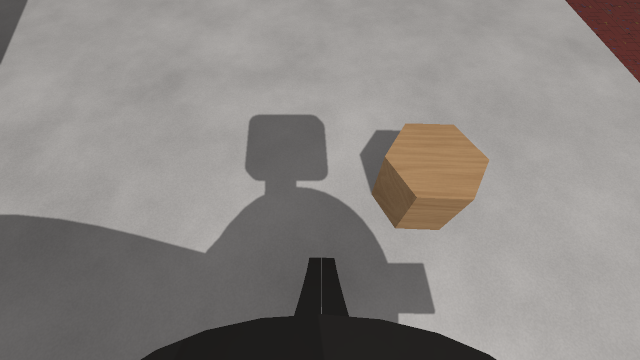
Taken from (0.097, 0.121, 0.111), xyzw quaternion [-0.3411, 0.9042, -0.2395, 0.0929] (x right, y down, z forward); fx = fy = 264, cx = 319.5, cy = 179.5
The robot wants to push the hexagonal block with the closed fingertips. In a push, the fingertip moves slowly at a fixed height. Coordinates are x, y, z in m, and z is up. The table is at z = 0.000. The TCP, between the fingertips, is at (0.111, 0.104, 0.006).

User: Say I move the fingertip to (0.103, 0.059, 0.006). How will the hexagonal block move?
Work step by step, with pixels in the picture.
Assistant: The push goes from (321, 265) to (402, 199).
In the picture, it goes mostly right.
The center of mass is at (422, 179). Projected to the push's height, it's at (416, 189).
The push's line passes through the center of mass.
Pushing right, through the center of mass, slides it with almost no turn.
Answer: It slides along with almost no turn.
